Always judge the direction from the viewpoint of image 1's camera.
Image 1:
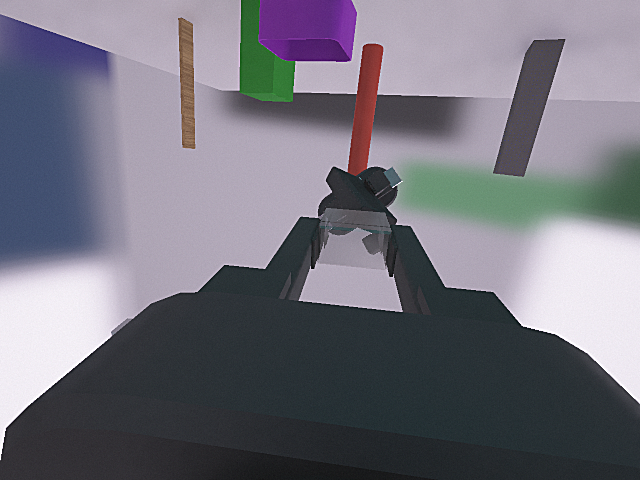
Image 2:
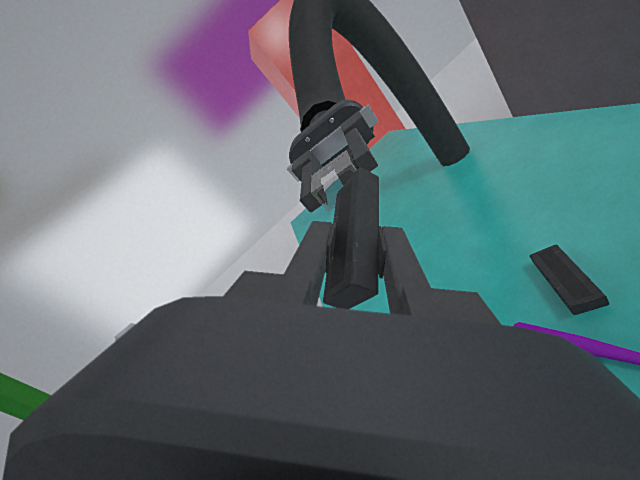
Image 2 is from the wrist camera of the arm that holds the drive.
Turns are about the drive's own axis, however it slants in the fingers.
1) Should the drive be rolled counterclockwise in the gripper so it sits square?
no
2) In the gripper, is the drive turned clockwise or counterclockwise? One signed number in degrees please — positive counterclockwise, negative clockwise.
30
